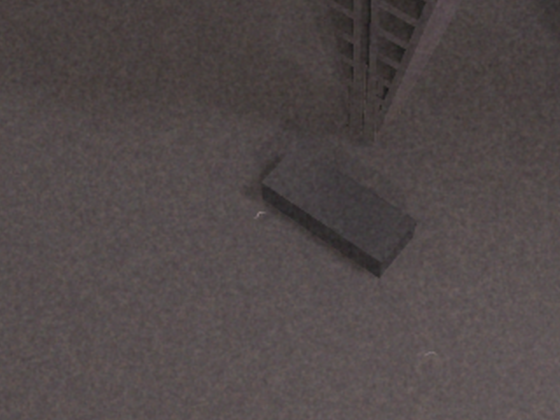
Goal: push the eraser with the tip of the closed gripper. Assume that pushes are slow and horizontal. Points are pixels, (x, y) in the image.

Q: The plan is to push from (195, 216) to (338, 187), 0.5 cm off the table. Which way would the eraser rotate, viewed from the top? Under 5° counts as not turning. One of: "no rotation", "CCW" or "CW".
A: CW

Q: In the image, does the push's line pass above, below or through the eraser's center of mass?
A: Above it

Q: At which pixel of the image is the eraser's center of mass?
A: (337, 209)

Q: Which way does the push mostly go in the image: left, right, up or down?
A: right
